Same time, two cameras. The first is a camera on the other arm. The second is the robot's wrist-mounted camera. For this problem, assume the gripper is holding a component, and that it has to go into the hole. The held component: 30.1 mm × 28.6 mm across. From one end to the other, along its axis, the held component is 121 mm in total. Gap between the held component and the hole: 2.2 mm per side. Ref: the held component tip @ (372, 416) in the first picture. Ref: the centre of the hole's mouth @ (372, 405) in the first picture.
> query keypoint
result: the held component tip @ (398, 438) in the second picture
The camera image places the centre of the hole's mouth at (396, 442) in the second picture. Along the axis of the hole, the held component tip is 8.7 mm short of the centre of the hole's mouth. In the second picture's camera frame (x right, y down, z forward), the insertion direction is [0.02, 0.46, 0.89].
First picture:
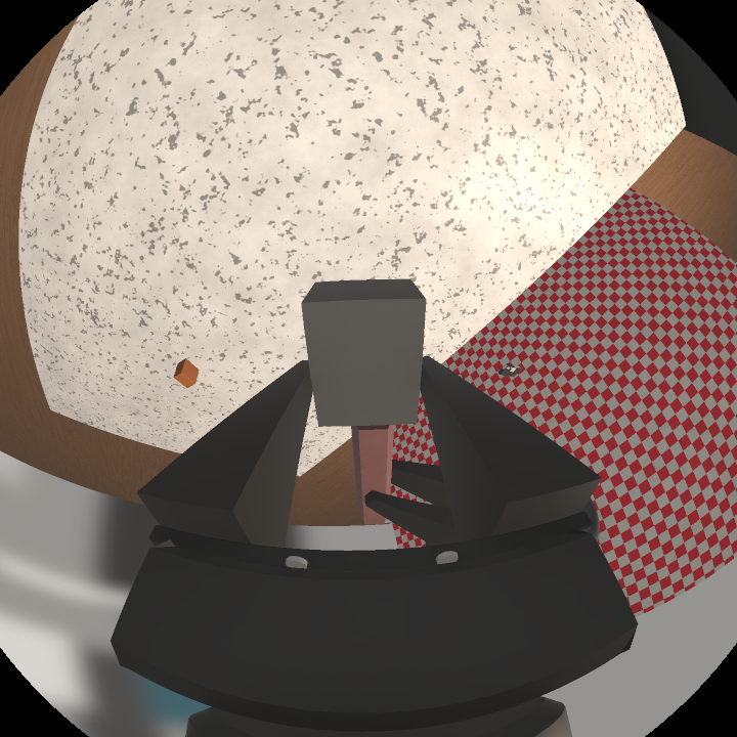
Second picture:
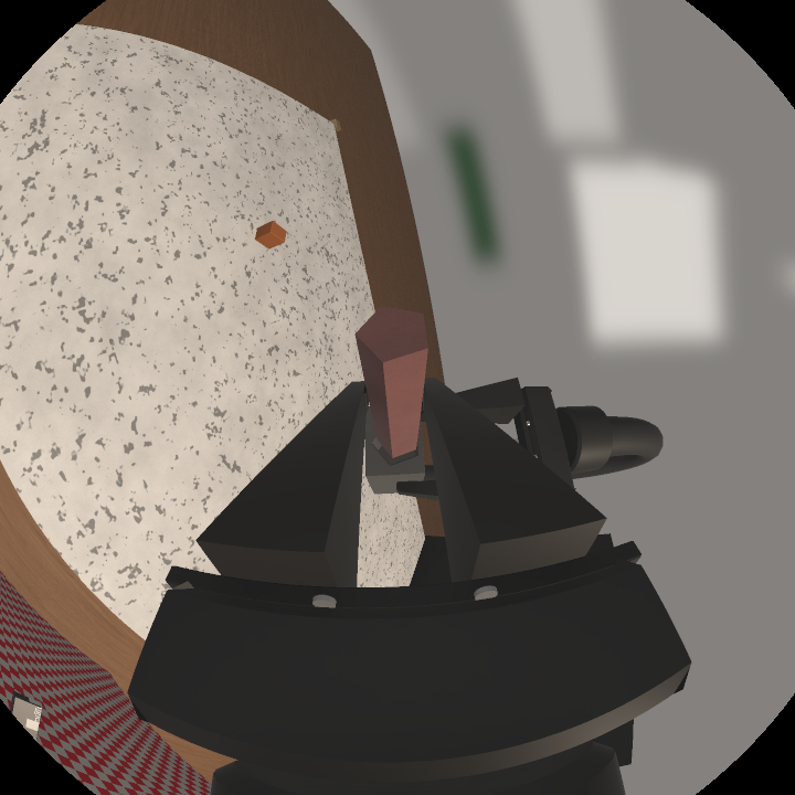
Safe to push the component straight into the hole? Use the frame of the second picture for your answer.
Yes. It's lined up and straight, so slide it straight in.
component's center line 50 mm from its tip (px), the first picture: (373, 466)
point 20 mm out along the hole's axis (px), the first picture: (372, 428)
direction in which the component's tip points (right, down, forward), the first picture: [-0.02, -0.86, -0.51]
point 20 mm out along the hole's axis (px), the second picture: (396, 433)
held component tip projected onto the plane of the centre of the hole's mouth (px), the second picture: (398, 442)
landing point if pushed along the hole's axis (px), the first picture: (372, 406)
